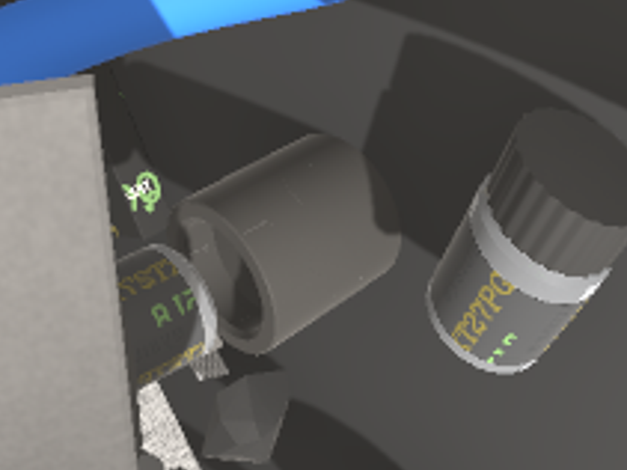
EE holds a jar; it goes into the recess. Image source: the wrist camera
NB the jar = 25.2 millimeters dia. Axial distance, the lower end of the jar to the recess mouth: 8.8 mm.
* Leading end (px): [185, 295]
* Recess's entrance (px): [217, 280]
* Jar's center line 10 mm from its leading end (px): [145, 315]
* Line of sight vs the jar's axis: 64 degrees
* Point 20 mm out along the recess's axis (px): [142, 324]
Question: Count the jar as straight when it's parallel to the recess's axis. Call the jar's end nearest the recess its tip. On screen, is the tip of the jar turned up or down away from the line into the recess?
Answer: down
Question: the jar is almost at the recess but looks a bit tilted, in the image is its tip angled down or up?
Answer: its tip is angled down.
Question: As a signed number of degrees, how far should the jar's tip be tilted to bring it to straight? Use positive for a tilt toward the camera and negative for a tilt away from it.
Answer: +3°
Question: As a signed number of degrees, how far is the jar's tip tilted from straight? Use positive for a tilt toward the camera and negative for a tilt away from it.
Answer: -3°
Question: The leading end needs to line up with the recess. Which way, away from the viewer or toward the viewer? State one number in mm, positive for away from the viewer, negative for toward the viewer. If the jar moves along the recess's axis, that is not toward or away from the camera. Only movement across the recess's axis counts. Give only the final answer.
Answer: 0.6
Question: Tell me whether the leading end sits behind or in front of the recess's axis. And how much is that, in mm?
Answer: 0.6 mm in front
